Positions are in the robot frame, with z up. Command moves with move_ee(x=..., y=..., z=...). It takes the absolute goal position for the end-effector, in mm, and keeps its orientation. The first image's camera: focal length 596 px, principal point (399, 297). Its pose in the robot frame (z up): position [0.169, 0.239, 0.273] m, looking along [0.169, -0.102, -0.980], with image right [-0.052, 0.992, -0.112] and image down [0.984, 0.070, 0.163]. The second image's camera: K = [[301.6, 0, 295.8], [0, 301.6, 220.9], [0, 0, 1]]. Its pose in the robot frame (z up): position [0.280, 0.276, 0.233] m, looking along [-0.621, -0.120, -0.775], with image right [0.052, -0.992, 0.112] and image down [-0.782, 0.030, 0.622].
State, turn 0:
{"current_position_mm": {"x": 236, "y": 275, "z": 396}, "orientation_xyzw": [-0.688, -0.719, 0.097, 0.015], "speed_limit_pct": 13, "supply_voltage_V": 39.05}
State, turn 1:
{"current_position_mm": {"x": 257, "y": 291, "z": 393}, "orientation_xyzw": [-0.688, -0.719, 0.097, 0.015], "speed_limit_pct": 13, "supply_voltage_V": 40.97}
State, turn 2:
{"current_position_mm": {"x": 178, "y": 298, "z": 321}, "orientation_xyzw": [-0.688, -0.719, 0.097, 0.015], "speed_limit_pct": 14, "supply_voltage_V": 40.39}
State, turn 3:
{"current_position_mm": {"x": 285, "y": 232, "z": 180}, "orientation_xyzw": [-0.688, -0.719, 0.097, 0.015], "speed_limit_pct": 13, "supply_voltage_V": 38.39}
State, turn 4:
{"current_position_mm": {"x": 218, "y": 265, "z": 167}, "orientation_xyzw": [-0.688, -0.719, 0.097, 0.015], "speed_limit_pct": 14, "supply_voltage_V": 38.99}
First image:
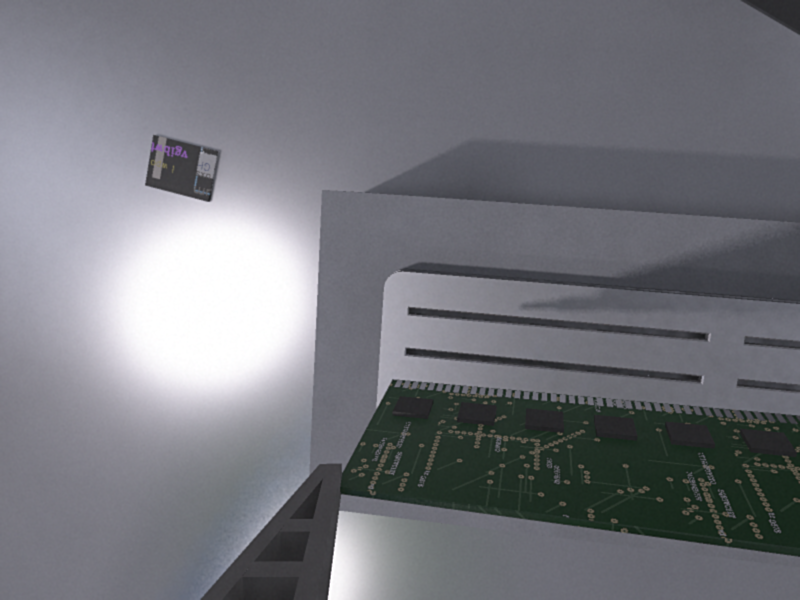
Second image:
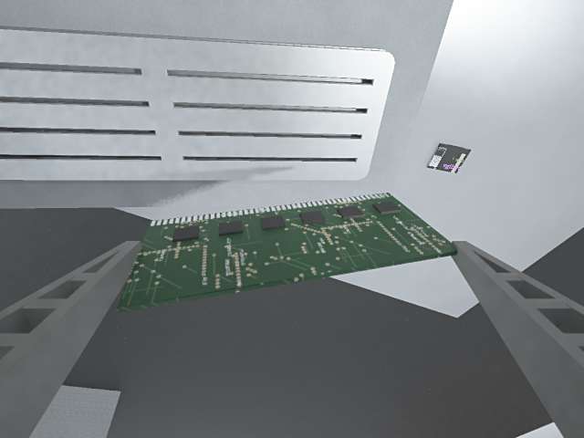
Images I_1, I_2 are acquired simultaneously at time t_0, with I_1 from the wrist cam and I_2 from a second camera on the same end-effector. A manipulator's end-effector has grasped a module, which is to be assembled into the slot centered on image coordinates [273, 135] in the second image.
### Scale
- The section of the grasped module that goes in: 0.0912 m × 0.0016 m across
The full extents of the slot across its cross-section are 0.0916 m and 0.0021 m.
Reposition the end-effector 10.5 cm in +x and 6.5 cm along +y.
move_ee(x=323, y=330, z=167)
